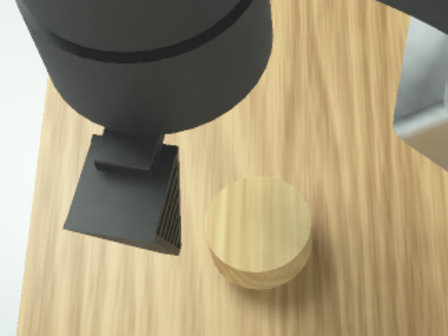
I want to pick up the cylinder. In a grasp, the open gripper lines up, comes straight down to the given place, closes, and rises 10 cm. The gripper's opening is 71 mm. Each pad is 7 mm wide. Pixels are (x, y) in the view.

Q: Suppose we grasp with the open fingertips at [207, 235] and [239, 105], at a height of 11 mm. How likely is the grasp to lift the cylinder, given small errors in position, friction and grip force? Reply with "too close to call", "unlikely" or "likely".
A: unlikely
